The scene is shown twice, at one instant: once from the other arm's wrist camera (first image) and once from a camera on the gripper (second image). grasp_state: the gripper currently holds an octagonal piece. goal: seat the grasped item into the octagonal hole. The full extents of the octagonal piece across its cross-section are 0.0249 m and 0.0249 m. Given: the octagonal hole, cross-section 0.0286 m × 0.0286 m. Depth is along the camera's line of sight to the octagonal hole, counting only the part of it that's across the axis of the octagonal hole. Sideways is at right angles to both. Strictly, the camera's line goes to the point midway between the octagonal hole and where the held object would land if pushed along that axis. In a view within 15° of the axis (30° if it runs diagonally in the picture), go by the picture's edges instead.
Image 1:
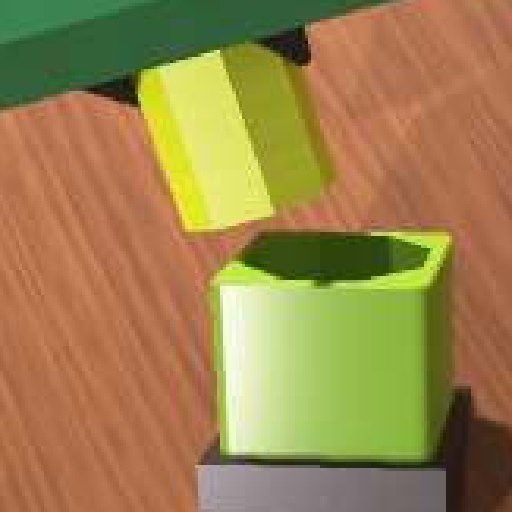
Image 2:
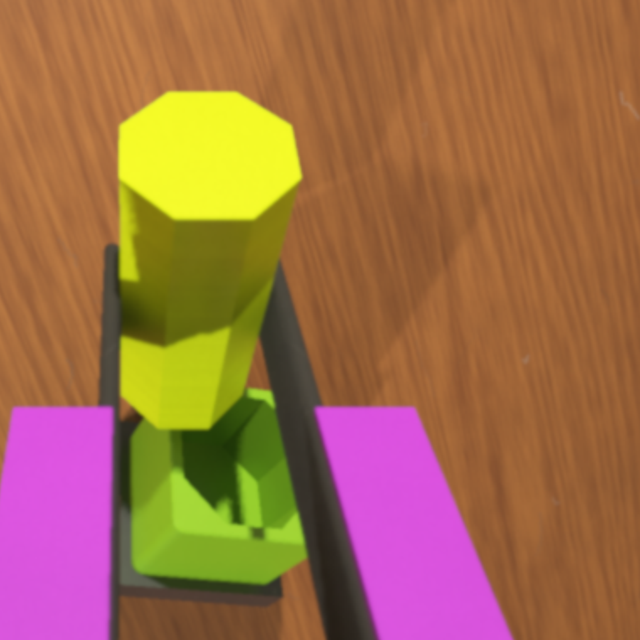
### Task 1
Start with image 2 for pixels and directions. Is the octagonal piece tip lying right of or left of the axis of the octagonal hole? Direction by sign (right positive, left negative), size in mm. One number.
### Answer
-21.4
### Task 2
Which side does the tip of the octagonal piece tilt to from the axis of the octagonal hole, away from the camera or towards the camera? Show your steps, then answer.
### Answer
Tip at (180, 373)
50 mm back along its center line: (199, 219)
If it were straight, that would be at (284, 223)
The difference has a component of 41.2 px towards the camera
At about 4.35 px/mm, that's 41.2 / 4.35 = 9.5 mm
Its rear end leans asin(9.5 / 50) = 11° that way, so its tip points away from the camera
Answer: Away
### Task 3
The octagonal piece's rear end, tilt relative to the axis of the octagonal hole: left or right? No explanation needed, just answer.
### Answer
Left
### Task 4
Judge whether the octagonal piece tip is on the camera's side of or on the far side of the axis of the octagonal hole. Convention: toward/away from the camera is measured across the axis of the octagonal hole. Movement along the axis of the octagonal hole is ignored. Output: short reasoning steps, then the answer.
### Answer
Image 2: tip at (180, 373), octagonal hole at (246, 457)
Image 1: tip at (262, 203), octagonal hole at (338, 256)
Let g be the gap along the axis, d the offset away from image 2's camera, and s the offset to the right in image 2
s ≈ -21.4 mm
In image 2 it looks 2.2 mm out along the axis: 0.56 g + 0.82 d + 0.1 s = 2.2
In image 1 it looks 9.2 mm out along the axis: 0.97 g + 0.16 d - 0.19 s = 9.2
Solving: g = 5.0 mm, d = 1.9 mm
Answer: Far side
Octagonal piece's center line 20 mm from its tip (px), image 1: (224, 90)
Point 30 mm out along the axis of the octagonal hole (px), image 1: (333, 69)
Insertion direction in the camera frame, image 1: [-0.01, 0.96, 0.26]
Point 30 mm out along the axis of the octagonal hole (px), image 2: (314, 390)
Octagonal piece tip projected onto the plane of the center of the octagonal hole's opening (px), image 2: (172, 384)
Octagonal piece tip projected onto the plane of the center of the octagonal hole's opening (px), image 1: (264, 232)
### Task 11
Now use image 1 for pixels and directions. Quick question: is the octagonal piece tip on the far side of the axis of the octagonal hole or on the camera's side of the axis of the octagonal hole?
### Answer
Far side
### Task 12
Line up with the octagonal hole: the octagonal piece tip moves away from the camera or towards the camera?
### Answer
Towards
